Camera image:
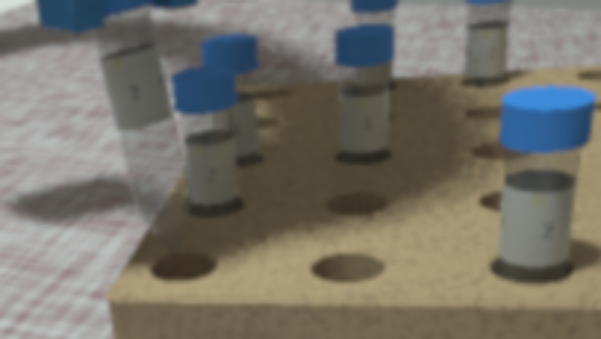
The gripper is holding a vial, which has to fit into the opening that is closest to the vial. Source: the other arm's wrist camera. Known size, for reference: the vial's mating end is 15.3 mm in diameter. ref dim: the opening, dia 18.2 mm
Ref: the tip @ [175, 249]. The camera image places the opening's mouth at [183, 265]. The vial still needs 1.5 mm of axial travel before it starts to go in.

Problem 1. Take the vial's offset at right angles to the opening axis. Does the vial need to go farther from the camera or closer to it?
Closer to the camera, by 7.7 mm.
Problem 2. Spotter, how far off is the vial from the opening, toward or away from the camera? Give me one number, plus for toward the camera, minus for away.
-7.7 mm
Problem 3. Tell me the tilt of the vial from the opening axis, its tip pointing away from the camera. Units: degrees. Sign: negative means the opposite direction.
-5
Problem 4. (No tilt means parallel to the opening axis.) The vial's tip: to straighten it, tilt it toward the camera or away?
Away, by 5°.
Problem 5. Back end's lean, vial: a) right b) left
b
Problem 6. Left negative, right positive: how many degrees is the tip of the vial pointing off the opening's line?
7°
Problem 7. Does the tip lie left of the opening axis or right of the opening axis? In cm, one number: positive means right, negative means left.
-0.18
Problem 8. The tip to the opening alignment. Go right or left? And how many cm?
0.18 cm right
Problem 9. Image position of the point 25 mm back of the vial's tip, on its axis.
[154, 162]
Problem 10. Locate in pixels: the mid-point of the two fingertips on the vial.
[119, 15]
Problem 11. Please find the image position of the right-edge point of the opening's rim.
[217, 262]
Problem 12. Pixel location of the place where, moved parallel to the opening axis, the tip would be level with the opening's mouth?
[176, 255]
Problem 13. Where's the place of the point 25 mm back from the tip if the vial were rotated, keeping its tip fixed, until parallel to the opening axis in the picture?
[166, 163]
